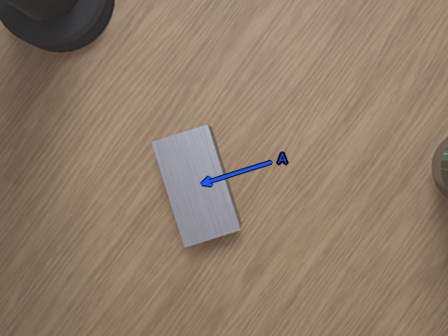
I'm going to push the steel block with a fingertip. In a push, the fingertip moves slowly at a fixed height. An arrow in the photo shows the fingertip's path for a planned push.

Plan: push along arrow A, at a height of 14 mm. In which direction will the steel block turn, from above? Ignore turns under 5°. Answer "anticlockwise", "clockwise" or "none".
none
